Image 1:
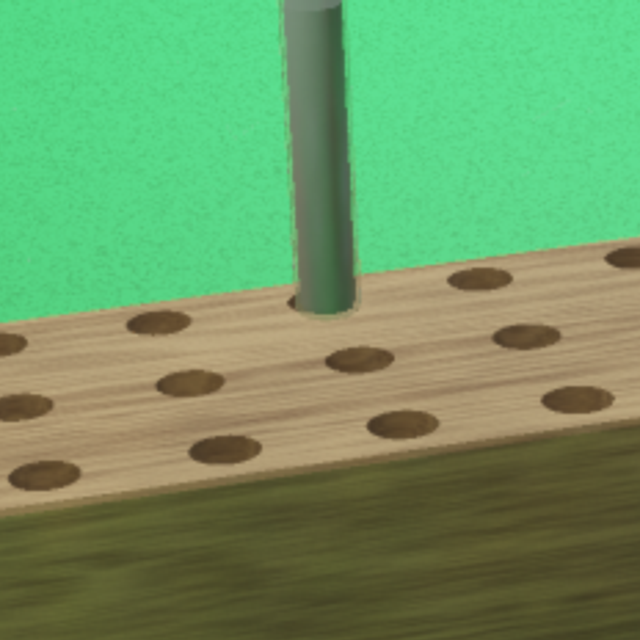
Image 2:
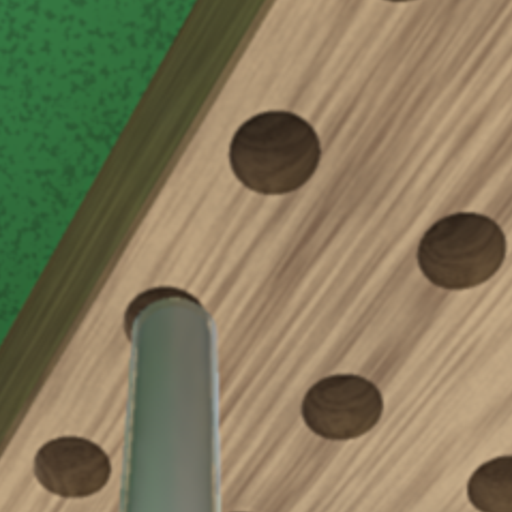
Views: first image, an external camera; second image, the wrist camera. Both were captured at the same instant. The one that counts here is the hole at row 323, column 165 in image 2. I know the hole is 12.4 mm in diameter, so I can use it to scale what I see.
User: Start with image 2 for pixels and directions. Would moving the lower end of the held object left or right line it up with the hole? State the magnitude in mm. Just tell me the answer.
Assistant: left, 1.3 mm
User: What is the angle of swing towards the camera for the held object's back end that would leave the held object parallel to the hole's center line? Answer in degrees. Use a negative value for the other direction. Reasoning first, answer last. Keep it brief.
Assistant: Tip at (174,331)
30 mm back along its center line: (170,476)
If it were straight, that would be at (170,476)
The difference has a component of 0.0 px closer to the camera
At about 7.27 px/mm, that's 0.0 / 7.27 = 0.0 mm
Its back end leans asin(0.0 / 30) = 0° that way
=> 0
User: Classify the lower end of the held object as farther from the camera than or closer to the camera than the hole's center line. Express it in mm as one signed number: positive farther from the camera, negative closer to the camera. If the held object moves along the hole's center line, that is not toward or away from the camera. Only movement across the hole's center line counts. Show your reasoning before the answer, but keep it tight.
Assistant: Image 2: tip at (174,331), hole at (165,323)
Image 1: tip at (328,309), hole at (402,424)
Let g be the gap along the axis, d the offset away from image 2's camera, and s the offset to the right in image 2
s ≈ 1.3 mm
In image 2 it looks 1.0 mm out along the axis: 0.52 g + 0.85 d - 0.01 s = 1.0
In image 1 it looks 19.1 mm out along the axis: 0.92 g + 0.26 d + 0.3 s = 19.1
Solving: g = 24.2 mm, d = -13.6 mm
=> -13.6
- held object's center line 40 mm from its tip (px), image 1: (315,69)
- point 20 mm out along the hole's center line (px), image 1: (398,312)
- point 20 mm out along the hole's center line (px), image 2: (162,401)
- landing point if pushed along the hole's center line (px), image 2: (177,239)
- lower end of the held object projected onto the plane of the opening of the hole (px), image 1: (335,446)
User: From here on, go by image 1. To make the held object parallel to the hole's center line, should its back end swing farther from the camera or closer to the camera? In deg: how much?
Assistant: 0°
